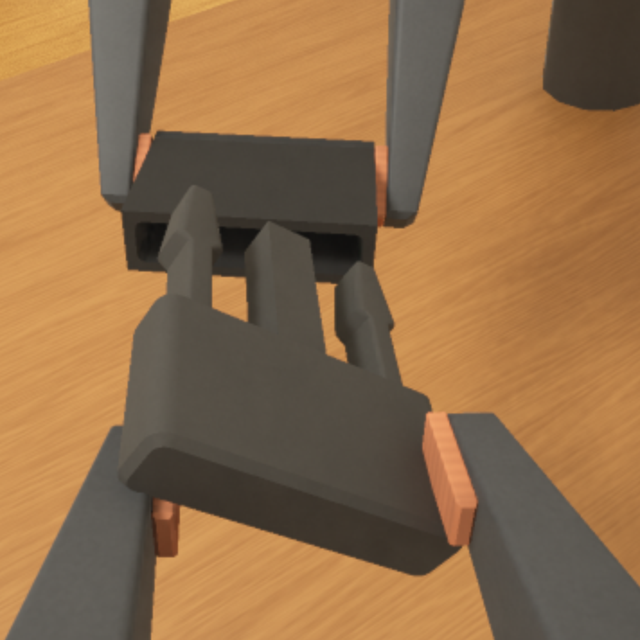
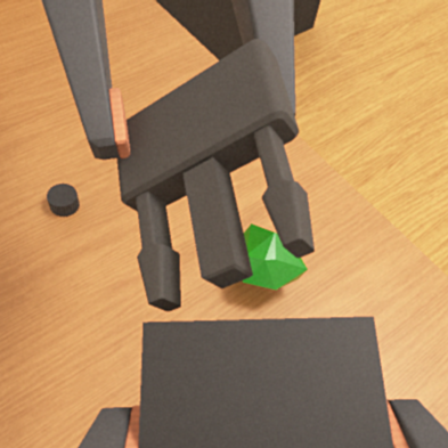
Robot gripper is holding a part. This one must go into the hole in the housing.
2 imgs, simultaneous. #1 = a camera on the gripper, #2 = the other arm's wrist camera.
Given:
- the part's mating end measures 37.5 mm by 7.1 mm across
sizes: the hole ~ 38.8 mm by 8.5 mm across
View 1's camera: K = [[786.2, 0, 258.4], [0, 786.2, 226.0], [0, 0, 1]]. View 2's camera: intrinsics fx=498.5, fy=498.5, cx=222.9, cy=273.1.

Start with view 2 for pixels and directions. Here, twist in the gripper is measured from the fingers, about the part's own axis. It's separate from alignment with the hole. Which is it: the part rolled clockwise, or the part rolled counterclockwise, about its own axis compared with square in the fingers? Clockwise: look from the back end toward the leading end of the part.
clockwise

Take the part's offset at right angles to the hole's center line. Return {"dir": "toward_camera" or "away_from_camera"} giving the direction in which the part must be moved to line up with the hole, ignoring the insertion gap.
{"dir": "away_from_camera"}

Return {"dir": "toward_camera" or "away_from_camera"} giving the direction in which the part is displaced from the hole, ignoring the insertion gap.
{"dir": "toward_camera"}

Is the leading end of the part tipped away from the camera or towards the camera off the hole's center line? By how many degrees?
towards, 3 degrees

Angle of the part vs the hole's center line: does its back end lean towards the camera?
no

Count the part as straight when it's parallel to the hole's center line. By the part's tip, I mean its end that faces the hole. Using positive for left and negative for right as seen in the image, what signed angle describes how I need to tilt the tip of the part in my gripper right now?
9°

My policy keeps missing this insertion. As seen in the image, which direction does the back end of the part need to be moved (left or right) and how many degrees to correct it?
Right, 9 degrees

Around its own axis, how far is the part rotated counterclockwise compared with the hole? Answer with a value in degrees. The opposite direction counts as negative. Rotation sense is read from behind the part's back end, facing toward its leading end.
-31

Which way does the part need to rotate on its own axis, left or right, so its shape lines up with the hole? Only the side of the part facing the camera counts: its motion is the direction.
right
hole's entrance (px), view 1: (247, 248)
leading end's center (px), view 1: (276, 244)
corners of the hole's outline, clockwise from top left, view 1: (133, 221), (364, 235), (360, 276), (137, 261)
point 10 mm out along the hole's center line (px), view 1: (240, 285)
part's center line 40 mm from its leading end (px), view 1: (297, 458)
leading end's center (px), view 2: (228, 278)
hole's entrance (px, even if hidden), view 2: (256, 328)
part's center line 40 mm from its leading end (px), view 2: (196, 120)
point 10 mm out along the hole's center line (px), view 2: (253, 281)
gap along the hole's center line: 7.9 mm
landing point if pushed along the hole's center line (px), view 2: (229, 318)
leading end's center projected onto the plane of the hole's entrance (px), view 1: (280, 216)
